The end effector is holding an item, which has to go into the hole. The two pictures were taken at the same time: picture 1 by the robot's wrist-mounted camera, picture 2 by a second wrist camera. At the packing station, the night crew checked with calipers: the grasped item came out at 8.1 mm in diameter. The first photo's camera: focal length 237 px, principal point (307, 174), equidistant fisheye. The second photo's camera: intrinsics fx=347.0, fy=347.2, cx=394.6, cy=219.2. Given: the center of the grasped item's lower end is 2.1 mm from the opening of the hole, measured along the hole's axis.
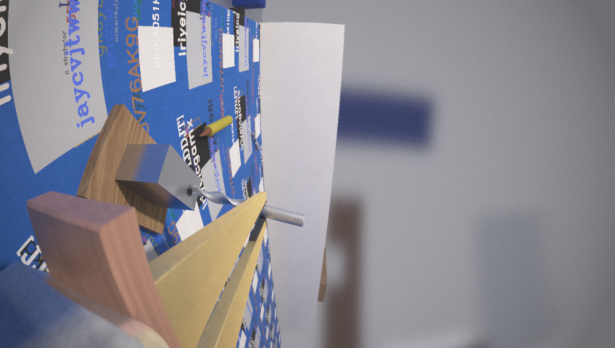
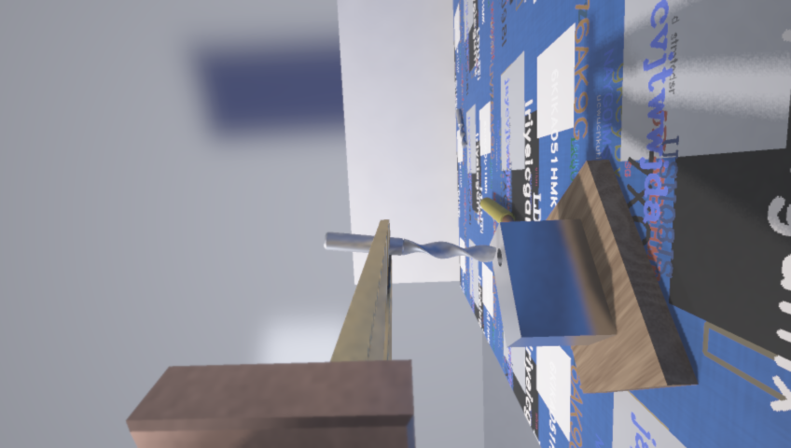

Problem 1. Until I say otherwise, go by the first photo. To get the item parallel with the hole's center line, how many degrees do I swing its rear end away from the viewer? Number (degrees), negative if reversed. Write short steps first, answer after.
If it were straight, the item would be seen about 62° from end-on
It's seen about 62° from end-on
Its rear end leans 62 - 62 = 0°
Answer: 0

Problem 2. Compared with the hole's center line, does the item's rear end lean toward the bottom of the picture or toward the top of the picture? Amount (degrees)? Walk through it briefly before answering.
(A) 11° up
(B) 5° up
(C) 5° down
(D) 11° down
Leading end at (194, 190)
50 mm back along its center line: (261, 209)
If it were straight, that would be at (263, 195)
The difference has a component of 15.0 px toward the bottom of the picture
At about 1.56 px/mm, that's 15.0 / 1.56 = 9.6 mm
Its rear end leans asin(9.6 / 50) = 11° that way, so its leading end points toward the top of the picture
Answer: D

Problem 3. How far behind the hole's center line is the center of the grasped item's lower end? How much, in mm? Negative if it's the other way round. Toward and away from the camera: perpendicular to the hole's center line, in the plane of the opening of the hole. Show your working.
The first photo: leading end at (194, 190), hole at (189, 191)
The second photo: leading end at (493, 254), hole at (499, 257)
Let g be the gap along the axis, d the offset away from the first photo's camera, and s the offset downward in the first photo
s ≈ -0.9 mm
In the first photo it looks 3.2 mm out along the axis: 0.88 g + 0.48 d = 3.2
In the second photo it looks -1.6 mm across the axis (down is positive): -0.75 d - 0.66 s = -1.6
Solving: g = 2.0 mm, d = 2.9 mm
Answer: 2.9
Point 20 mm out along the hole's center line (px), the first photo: (215, 193)
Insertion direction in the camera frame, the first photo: [-1.00, -0.05, 0.01]
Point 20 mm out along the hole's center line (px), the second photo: (456, 259)
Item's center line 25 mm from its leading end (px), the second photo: (441, 250)
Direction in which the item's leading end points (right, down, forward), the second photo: [0.99, 0.09, 0.11]
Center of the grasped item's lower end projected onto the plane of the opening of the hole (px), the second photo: (498, 254)
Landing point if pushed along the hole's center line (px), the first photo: (191, 190)

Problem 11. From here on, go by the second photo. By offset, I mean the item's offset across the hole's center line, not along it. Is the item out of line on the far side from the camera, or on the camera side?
On the far side from the camera, 2.6 mm.

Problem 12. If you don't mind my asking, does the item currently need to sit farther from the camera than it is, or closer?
closer

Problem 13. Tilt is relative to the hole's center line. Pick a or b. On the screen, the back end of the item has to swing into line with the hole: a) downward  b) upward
a
